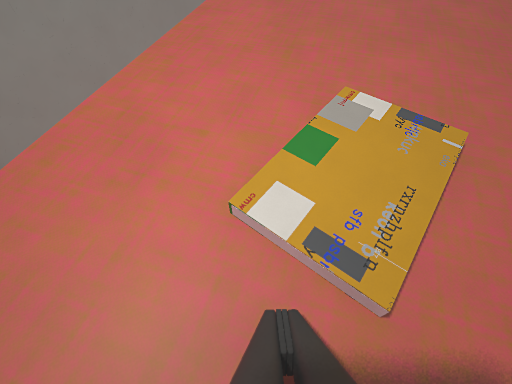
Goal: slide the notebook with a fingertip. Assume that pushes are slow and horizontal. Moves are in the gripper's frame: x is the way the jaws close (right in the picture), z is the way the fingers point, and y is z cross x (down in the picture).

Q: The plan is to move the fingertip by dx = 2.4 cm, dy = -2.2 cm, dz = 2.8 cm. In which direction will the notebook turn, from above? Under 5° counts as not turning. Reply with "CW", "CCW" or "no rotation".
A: no rotation

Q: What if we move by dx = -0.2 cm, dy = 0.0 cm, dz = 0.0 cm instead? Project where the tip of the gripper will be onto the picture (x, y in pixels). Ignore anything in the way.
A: (276, 319)

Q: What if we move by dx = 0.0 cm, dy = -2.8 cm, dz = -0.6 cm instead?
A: (283, 266)
